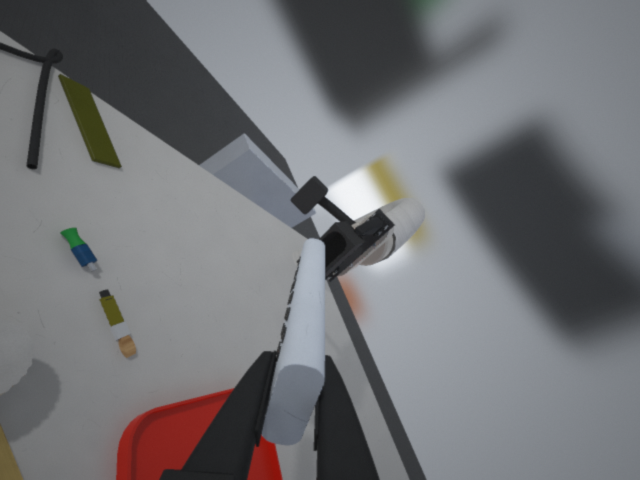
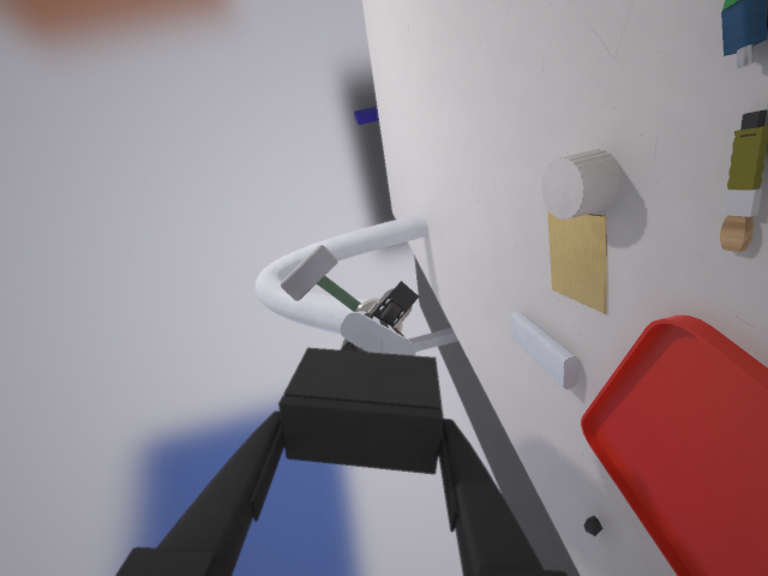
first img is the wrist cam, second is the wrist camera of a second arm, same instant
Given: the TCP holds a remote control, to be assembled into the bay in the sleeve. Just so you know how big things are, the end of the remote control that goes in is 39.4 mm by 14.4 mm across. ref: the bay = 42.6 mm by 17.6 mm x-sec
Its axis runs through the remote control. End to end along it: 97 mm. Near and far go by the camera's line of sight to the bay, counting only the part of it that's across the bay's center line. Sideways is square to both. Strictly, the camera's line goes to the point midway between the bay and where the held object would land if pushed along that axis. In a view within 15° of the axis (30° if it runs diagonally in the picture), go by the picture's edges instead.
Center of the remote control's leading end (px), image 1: x=308, y=264
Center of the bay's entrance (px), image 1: x=323, y=254
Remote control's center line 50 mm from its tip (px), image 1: x=302, y=313
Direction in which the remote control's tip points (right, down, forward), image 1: [0.03, -0.36, 0.93]
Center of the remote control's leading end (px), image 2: x=377, y=340
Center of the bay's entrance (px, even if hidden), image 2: x=370, y=376
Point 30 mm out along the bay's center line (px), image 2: x=377, y=334
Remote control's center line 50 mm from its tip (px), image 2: x=377, y=332
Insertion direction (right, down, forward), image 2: [-0.09, 0.38, -0.92]
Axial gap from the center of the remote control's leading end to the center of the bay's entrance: 30 mm
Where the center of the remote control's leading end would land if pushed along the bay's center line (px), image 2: x=370, y=383
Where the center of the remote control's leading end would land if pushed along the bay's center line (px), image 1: x=326, y=257

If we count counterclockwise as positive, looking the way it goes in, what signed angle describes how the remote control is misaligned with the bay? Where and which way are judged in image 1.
26°

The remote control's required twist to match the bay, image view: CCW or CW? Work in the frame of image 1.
CW

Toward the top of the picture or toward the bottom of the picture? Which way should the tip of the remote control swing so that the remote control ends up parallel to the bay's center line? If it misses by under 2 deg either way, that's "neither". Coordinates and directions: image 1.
Down

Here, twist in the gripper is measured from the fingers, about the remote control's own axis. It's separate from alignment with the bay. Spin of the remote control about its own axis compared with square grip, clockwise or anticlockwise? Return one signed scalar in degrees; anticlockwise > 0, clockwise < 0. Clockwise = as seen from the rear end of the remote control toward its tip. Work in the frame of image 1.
-12

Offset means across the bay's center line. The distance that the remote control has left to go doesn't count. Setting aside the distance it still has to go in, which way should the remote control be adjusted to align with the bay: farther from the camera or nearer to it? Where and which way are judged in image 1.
Farther

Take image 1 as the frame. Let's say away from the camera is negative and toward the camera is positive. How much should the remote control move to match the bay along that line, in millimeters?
-1 mm

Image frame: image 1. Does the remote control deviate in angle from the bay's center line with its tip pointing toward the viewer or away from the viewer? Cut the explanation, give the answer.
Away

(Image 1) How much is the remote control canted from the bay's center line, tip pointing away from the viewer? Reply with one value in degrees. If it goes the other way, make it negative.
16
